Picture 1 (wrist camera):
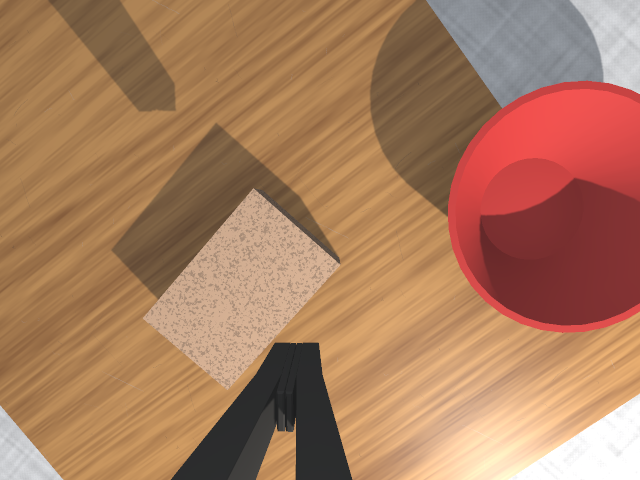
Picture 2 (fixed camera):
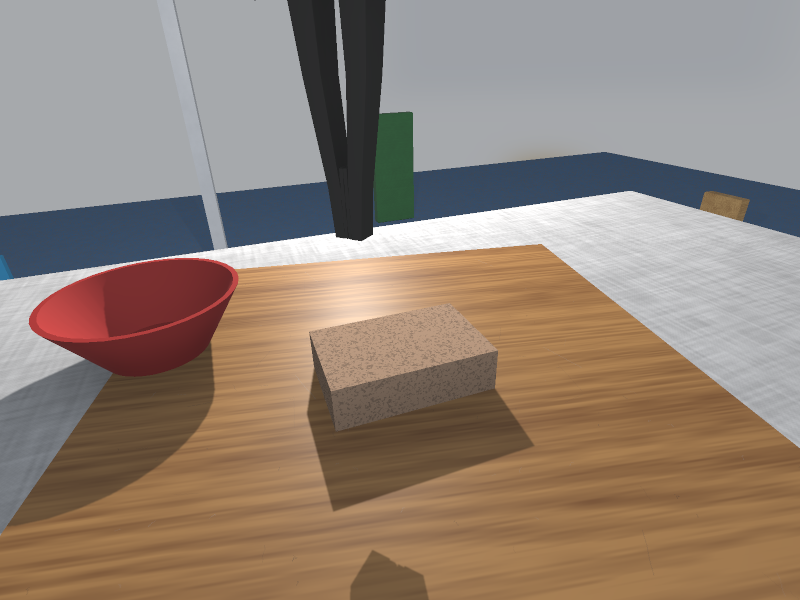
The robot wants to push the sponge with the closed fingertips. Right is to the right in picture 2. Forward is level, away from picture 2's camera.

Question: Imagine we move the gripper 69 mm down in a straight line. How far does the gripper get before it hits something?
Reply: About 53 mm
